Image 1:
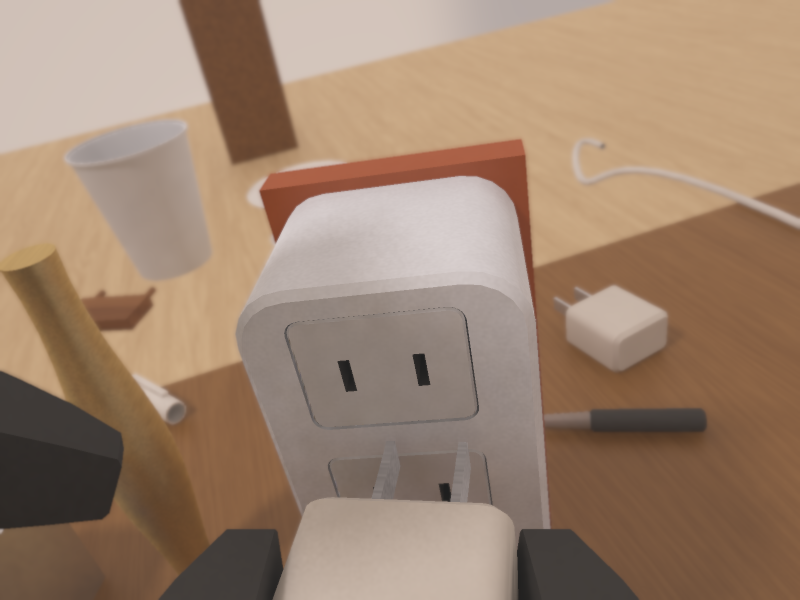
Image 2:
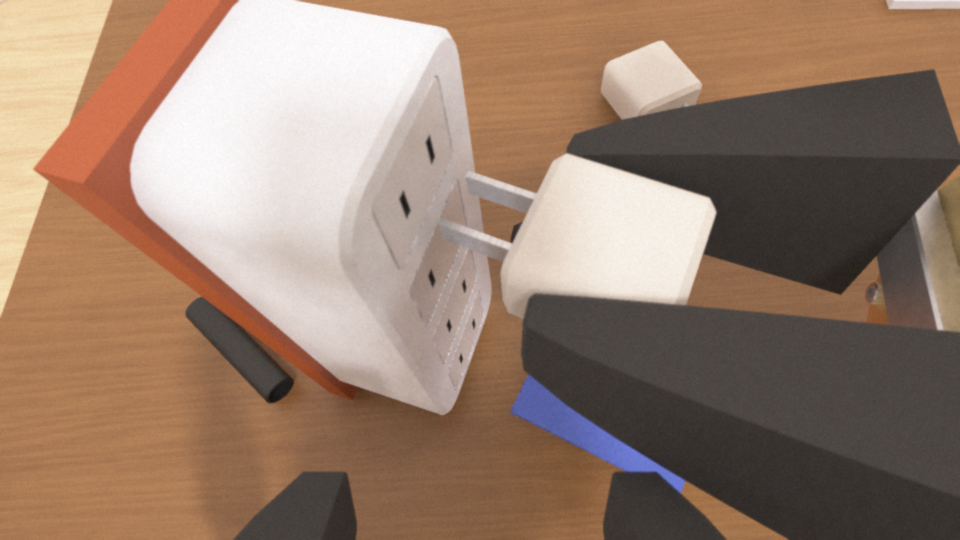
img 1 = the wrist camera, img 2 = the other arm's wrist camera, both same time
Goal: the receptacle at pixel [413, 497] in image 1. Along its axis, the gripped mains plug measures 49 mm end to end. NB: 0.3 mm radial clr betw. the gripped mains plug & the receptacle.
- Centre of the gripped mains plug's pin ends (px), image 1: (429, 452)
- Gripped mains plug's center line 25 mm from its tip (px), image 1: (404, 583)
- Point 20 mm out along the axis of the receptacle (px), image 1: (406, 593)
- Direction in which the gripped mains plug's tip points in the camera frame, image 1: [0.18, -0.55, 0.82]
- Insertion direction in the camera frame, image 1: [0.08, -0.54, 0.84]
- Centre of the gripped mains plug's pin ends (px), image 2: (454, 204)
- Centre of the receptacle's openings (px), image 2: (441, 255)
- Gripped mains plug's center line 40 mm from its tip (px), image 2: (638, 270)
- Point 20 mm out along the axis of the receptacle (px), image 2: (523, 277)
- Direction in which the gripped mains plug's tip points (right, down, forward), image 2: [-0.91, -0.35, 0.25]
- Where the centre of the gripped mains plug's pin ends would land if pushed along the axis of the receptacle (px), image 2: (440, 201)
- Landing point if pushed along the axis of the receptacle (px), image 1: (429, 439)

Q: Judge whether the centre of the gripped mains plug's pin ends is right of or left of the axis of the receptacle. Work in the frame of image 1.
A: Right

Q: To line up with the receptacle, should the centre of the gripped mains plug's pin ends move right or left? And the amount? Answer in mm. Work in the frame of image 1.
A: Left, 2 mm

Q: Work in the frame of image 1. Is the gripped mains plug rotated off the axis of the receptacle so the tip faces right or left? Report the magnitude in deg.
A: Right, 6°

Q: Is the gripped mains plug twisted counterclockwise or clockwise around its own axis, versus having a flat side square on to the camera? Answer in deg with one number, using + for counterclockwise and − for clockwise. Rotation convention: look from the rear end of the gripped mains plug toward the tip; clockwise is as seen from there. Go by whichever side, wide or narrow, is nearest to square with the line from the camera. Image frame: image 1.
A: 15

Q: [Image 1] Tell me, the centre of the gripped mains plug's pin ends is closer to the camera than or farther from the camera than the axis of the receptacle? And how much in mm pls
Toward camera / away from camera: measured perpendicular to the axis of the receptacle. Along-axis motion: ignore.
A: Closer, 16 mm

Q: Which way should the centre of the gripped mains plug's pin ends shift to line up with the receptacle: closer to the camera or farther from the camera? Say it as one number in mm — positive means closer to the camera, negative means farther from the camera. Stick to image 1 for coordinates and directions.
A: -16

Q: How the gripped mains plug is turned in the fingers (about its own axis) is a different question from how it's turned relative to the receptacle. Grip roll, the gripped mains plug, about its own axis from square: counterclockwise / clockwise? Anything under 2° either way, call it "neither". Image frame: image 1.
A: Counterclockwise

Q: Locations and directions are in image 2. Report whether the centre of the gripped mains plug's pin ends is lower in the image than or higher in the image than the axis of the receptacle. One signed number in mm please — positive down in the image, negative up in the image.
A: -12

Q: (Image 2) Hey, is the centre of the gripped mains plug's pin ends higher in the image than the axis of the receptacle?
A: Yes

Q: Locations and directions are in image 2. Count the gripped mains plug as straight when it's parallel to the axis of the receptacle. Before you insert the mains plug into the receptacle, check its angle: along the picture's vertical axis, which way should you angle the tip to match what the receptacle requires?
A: Down

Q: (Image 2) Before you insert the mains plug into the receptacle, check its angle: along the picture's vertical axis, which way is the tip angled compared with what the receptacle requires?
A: Up

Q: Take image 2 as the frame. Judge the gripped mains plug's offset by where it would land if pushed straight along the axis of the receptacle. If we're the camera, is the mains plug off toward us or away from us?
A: toward us

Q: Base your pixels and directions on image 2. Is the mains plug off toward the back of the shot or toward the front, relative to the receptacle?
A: Toward the front
